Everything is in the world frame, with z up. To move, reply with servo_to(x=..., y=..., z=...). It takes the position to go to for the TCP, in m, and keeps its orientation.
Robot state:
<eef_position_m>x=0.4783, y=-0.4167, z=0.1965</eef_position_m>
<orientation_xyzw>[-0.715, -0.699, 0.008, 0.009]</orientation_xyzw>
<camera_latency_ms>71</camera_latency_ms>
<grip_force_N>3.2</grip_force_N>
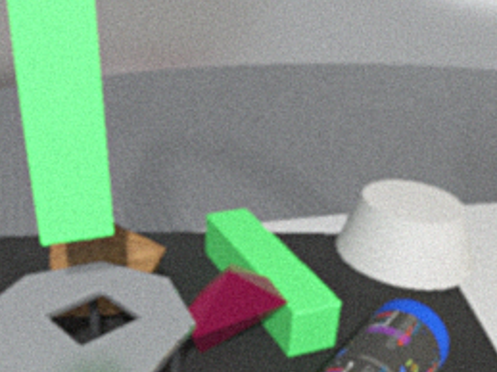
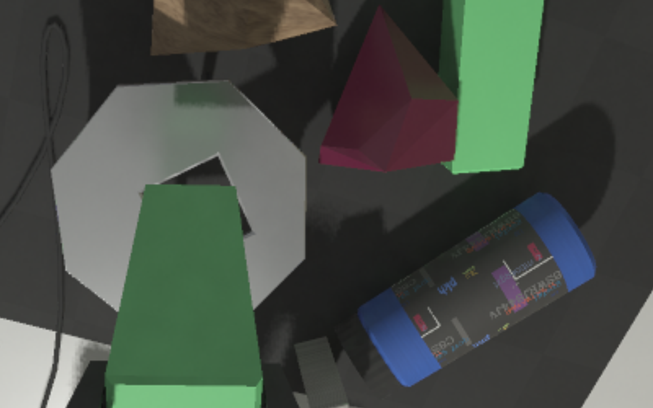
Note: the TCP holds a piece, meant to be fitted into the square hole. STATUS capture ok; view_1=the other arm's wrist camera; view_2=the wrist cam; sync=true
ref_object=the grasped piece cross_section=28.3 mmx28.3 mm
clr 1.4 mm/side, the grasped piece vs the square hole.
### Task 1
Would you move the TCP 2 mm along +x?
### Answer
servo_to(x=0.4803, y=-0.4167, z=0.1965)
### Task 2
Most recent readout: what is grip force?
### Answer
3.2 N
